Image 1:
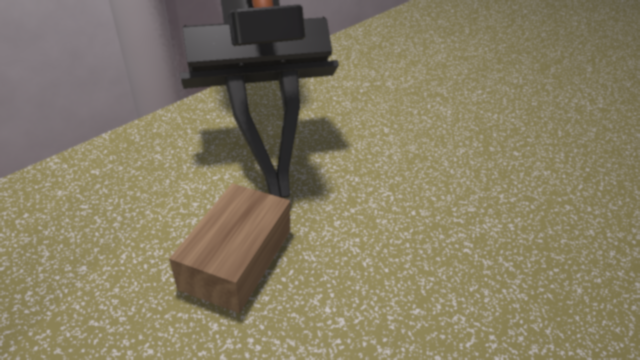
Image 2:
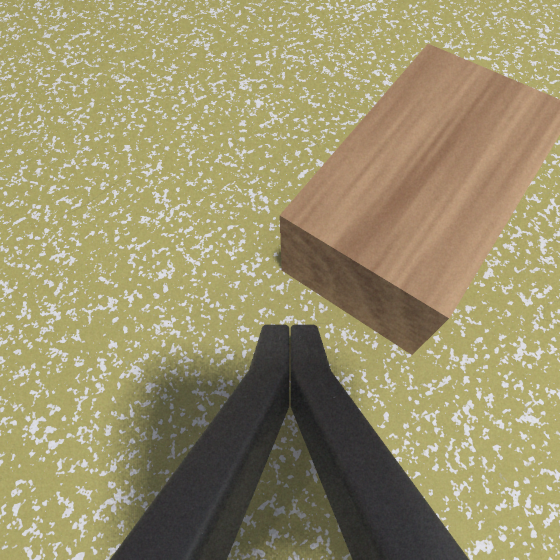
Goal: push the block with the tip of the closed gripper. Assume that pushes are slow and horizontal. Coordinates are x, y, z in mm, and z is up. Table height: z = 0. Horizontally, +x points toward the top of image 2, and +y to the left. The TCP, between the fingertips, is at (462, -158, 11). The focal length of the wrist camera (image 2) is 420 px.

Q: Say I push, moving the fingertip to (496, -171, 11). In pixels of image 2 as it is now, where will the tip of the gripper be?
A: (327, 241)

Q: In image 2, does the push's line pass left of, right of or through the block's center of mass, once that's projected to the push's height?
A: Left of it

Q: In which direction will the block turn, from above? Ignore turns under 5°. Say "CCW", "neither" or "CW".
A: CW

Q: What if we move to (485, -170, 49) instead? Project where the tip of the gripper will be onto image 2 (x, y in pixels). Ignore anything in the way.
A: (340, 197)

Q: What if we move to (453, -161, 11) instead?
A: (299, 377)
